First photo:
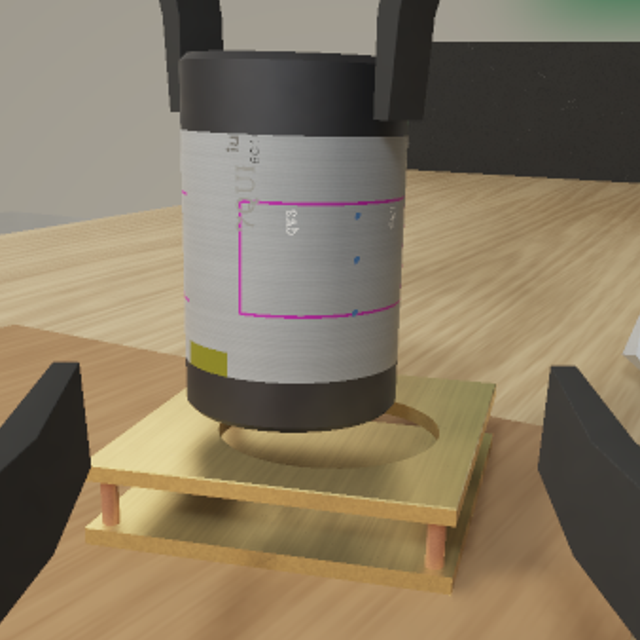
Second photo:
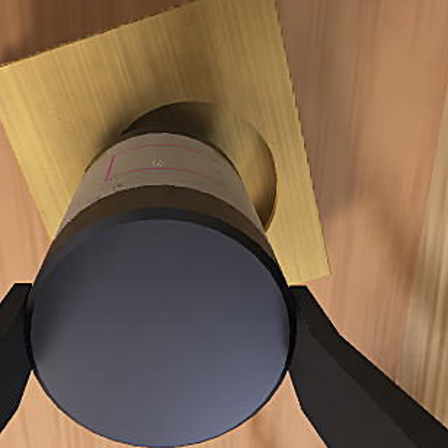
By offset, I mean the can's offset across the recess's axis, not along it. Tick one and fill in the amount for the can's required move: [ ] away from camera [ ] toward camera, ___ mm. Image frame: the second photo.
Toward camera, 4.1 mm
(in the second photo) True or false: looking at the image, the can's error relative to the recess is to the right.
False
